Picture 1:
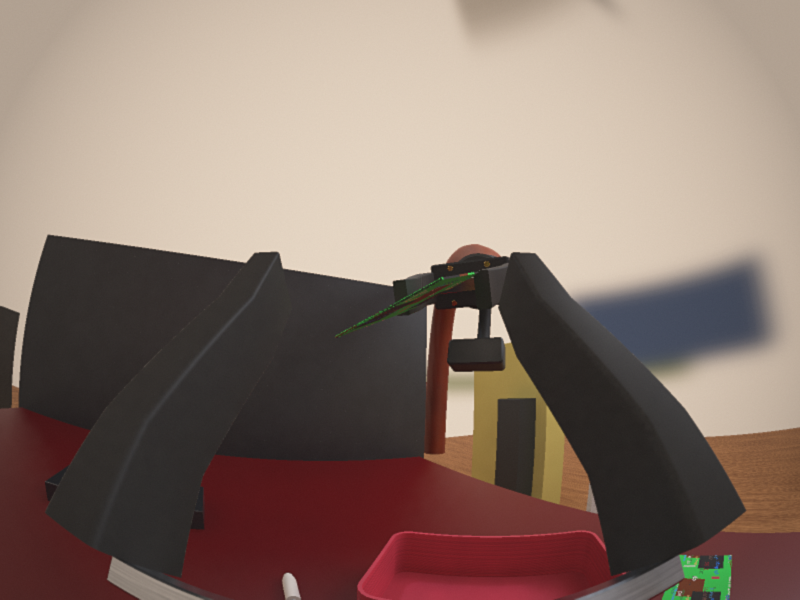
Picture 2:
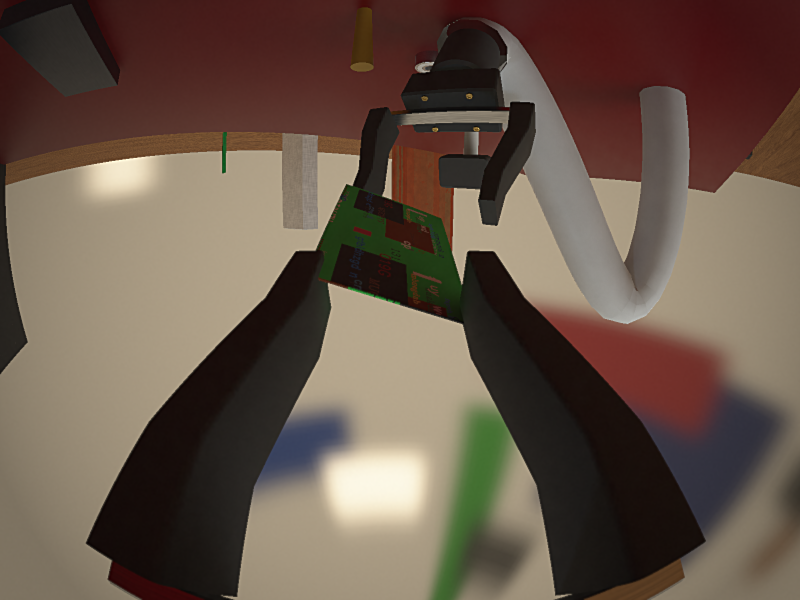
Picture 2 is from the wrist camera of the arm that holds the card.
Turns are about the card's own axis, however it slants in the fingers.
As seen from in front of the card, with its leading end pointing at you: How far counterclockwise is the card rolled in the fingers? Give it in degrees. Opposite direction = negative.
21
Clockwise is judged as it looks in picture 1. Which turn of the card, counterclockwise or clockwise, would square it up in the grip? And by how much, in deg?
Clockwise, 21°
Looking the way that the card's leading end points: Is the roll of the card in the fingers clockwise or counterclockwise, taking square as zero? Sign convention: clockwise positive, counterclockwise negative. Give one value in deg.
21
